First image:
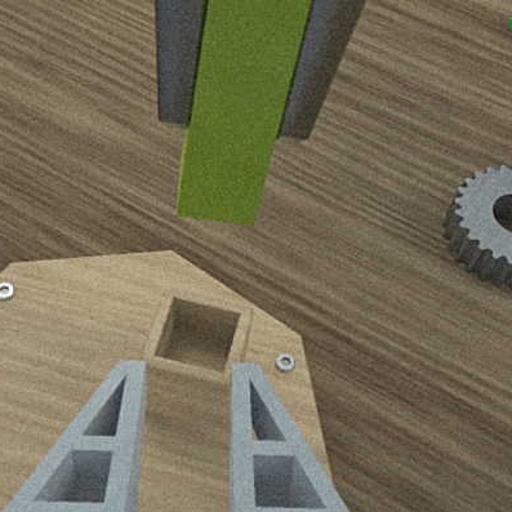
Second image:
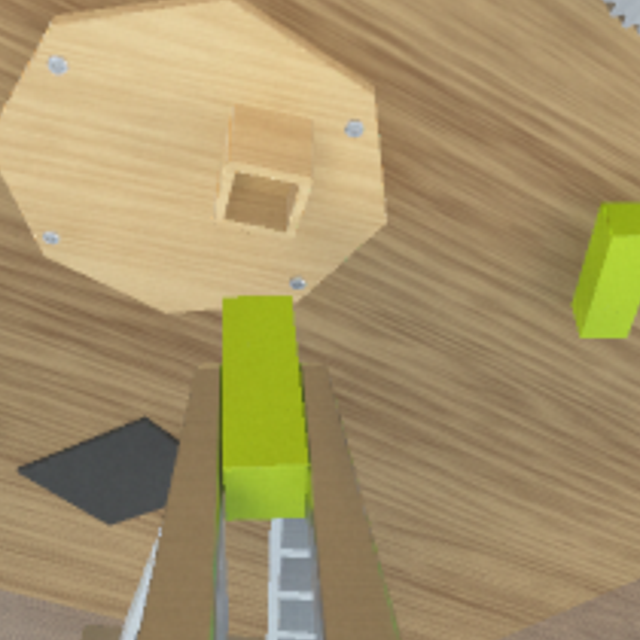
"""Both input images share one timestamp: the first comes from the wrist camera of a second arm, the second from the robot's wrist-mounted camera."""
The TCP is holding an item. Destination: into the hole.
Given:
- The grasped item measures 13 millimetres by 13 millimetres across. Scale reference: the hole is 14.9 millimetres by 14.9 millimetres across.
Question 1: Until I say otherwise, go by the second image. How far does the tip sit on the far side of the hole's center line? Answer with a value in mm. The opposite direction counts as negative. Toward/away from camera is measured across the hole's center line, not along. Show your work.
The second image: tip at (257, 321), hole at (261, 203)
The first image: tip at (215, 196), hole at (198, 333)
Let g be the gap along the axis, d the offset away from the second image's camera, and s the offset to the right in the second image
s ≈ 1.1 mm
In the second image it looks 22.6 mm out along the axis: 0.66 g + 0.75 d = 22.6
In the first image it looks 23.7 mm out along the axis: 0.51 g - 0.86 d - 0.04 s = 23.7
Solving: g = 39.2 mm, d = -4.4 mm
Final answer: -4.4

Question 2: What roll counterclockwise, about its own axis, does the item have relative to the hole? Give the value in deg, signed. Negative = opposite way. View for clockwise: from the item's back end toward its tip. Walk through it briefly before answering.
Across its tip, its midline runs from (223, 322) to (291, 320)
Matched to the hole, that would run from (224, 316) to (290, 325)
So it's rolled about 13° counterclockwise
Final answer: 13

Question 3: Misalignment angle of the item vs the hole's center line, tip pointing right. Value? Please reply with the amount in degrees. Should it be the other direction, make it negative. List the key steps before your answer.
Tip at (257, 321)
30 mm back along its center line: (262, 439)
If it were straight, that would be at (247, 456)
The difference has a component of 14.0 px right
At about 5.99 px/mm, that's 14.0 / 5.99 = 2.3 mm
Its back end leans asin(2.3 / 30) = 4° that way, so its tip points left
Final answer: -4

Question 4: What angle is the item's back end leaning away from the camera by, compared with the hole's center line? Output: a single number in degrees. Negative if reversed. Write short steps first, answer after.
Tip at (257, 321)
30 mm back along its center line: (262, 439)
If it were straight, that would be at (247, 456)
The difference has a component of 15.0 px closer to the camera
At about 3.22 px/mm, that's 15.0 / 3.22 = 4.7 mm
Its back end leans asin(4.7 / 30) = 9° that way, so its tip points farther from the camera
Final answer: -9
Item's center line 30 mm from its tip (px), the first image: (247, 36)
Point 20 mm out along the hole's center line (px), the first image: (202, 280)
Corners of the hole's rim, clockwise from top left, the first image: (173, 297), (240, 313), (223, 372), (153, 354)
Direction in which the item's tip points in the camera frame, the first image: [-0.15, 0.61, 0.78]
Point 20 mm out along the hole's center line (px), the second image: (256, 265)
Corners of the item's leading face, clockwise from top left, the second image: (222, 295), (291, 293), (290, 345), (224, 347)
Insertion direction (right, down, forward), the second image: [0.04, -0.74, 0.67]
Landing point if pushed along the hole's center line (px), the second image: (267, 188)
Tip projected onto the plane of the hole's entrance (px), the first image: (205, 316)

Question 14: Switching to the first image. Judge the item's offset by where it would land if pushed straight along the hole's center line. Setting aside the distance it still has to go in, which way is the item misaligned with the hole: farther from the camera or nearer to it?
Farther

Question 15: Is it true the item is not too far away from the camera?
No
